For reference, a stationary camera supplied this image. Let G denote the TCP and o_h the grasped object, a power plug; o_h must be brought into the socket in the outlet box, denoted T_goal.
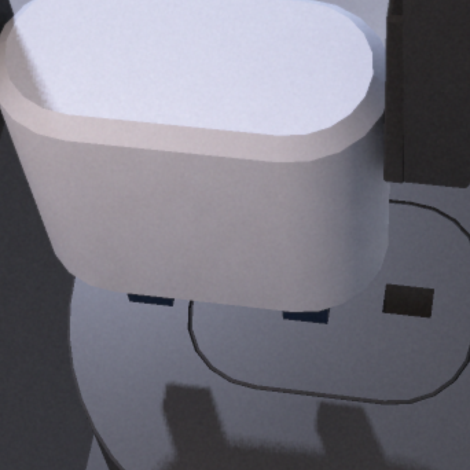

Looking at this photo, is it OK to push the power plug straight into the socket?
Not yet. Shift the power plug 15.4 mm to the right and 6.3 mm away from the viewer. Then push it straight in.

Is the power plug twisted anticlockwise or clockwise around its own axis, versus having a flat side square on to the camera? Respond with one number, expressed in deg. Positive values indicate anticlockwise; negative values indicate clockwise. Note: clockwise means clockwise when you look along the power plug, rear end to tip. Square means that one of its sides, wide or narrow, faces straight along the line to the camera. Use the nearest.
-19

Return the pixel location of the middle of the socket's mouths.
[335, 292]

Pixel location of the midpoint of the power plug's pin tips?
[230, 302]

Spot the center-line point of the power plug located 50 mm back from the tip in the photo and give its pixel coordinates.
[193, 91]

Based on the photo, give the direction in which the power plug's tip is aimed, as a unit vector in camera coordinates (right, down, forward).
[0.05, 0.46, 0.89]

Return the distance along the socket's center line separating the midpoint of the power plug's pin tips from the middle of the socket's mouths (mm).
12.1 mm

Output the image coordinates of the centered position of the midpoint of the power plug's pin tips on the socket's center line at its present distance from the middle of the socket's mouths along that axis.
[333, 252]

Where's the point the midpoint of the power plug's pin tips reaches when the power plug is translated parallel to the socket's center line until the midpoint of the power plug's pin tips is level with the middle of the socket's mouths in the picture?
[237, 340]
